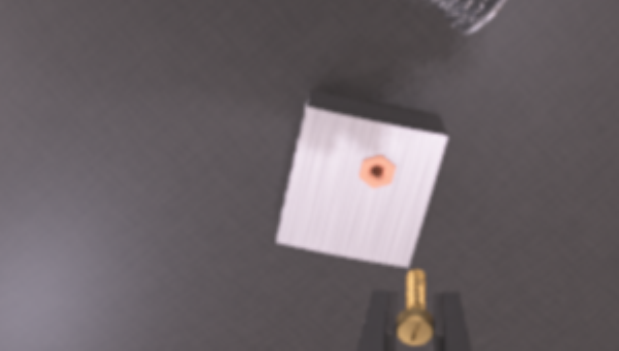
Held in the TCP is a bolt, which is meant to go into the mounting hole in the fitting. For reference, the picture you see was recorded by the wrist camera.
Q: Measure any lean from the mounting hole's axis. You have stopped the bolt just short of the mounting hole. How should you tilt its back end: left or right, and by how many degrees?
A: Right, 5.5°
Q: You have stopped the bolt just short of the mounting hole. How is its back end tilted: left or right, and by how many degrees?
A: Left, 5.5°
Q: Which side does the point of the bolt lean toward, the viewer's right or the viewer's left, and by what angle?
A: The viewer's right, 5.5°
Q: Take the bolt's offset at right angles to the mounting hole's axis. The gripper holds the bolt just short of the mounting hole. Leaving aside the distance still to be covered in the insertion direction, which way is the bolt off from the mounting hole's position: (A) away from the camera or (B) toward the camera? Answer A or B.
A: B
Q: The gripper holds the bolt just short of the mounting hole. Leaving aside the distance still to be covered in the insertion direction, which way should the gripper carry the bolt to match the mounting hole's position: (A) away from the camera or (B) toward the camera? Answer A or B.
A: A
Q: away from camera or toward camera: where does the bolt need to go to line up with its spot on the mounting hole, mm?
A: away from camera, 5.2 mm
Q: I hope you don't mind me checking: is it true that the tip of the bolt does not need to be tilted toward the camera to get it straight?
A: No
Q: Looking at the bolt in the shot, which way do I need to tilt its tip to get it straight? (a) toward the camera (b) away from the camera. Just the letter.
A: a
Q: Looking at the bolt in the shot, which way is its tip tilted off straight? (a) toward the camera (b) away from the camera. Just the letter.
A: b
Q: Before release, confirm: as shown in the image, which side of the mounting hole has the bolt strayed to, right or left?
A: Right
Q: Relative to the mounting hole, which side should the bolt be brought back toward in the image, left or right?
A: Left
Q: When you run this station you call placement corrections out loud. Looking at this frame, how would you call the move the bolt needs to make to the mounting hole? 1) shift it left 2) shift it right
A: 1
